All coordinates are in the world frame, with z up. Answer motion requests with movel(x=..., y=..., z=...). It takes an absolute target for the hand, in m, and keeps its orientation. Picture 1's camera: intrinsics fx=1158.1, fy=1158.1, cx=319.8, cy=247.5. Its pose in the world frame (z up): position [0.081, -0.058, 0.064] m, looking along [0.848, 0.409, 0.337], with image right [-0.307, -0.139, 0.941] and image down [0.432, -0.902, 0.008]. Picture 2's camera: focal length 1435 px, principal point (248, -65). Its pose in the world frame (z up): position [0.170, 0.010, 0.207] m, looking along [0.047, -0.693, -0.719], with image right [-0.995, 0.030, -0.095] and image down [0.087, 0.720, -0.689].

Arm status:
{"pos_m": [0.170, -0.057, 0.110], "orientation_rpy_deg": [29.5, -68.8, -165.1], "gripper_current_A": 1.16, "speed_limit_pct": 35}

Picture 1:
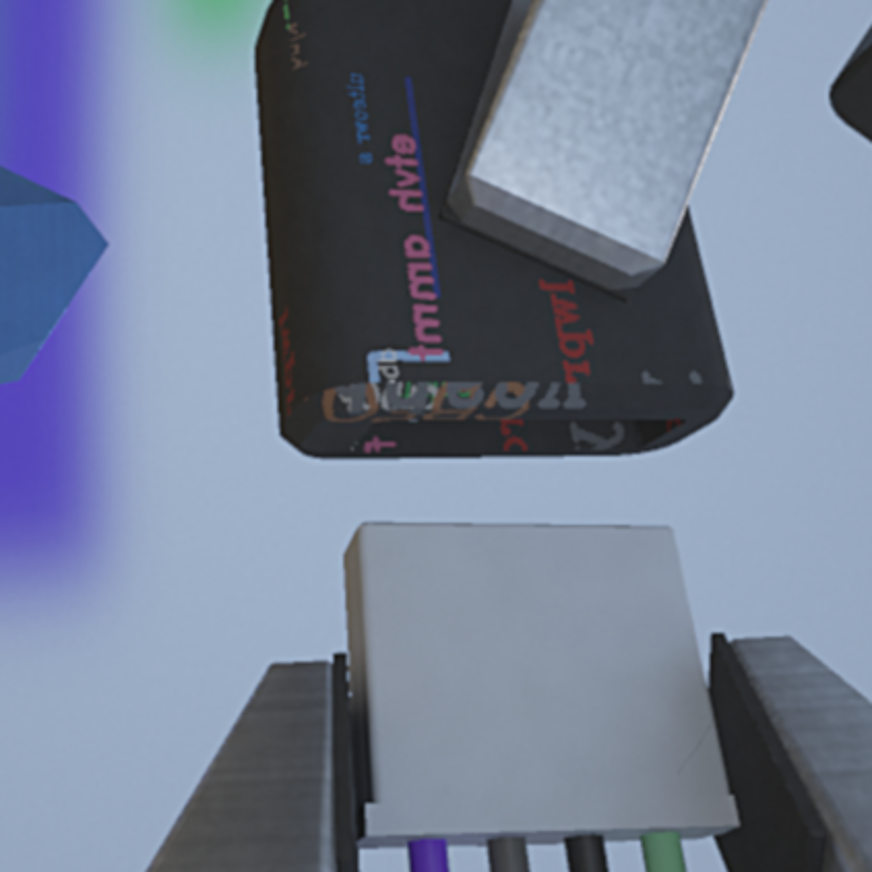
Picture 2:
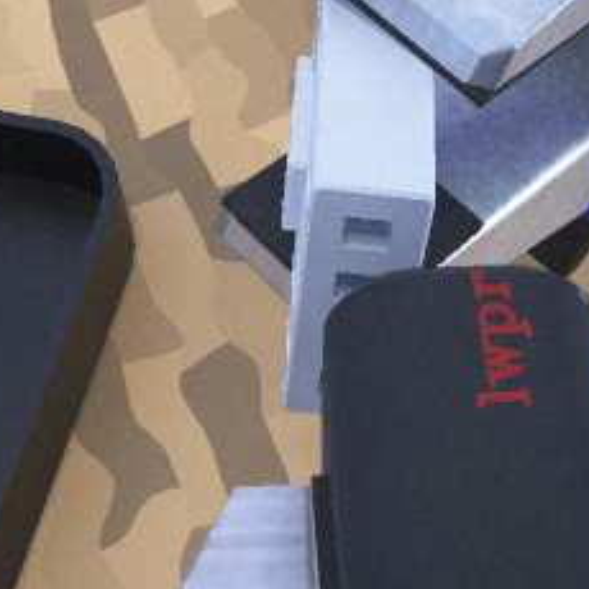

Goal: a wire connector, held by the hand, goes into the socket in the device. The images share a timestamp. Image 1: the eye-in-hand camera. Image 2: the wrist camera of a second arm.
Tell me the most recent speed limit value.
35%
